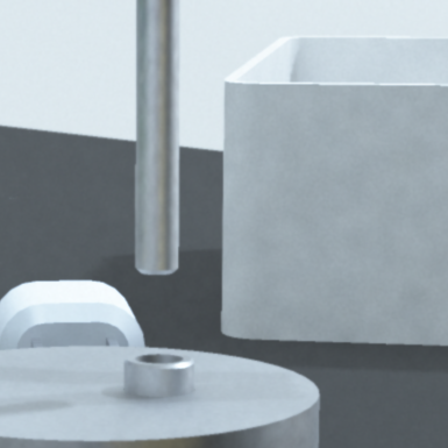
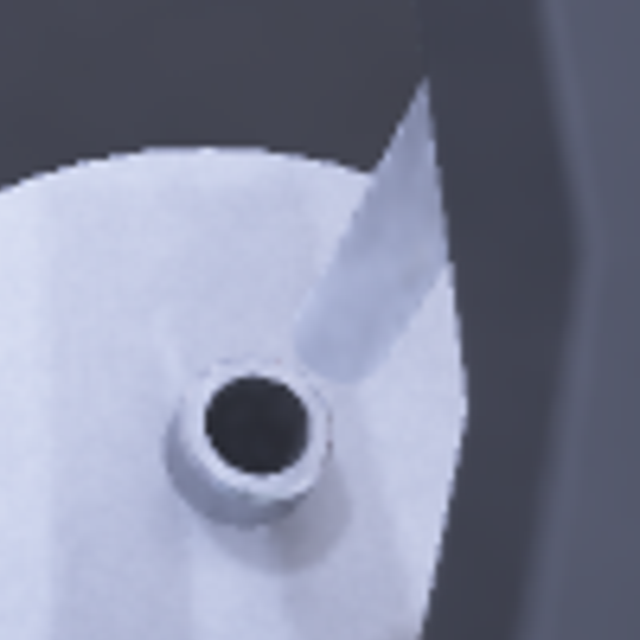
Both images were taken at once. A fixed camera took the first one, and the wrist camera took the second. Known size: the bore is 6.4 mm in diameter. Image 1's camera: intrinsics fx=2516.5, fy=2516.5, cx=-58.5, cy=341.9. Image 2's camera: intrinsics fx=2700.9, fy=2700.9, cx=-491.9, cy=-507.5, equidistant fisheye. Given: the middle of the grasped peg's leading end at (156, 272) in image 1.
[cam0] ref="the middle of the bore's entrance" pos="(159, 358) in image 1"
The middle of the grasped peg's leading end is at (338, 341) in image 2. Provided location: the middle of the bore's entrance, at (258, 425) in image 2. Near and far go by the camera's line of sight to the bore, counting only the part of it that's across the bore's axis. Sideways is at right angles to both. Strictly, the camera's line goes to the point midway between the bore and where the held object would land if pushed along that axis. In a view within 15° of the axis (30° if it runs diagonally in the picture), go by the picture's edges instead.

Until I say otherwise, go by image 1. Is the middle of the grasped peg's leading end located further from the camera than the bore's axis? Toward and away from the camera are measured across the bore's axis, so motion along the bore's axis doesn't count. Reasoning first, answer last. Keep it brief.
Image 1: tip at (156, 272), bore at (159, 358)
Image 2: tip at (338, 341), bore at (258, 425)
Let g be the gap along the axis, d the offset away from image 1's camera, and s the offset to the right in image 1
s ≈ -0.4 mm
In image 1 it looks 11.2 mm out along the axis: 0.98 g + 0.2 d = 11.2
In image 2 it looks 1.4 mm across the axis (right is positive): -0.86 d - 0.52 s = 1.4
Solving: g = 11.7 mm, d = -1.4 mm
=> no
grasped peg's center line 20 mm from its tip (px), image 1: (157, 117)
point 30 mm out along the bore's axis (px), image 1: (160, 130)
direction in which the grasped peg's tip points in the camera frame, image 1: [0.01, 0.98, 0.19]
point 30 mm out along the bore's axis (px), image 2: (408, 166)
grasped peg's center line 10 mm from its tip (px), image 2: (390, 254)
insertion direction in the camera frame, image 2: [-0.01, 0.69, 0.72]
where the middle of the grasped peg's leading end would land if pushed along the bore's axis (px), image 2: (283, 431)
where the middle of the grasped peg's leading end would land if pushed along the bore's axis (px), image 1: (156, 361)
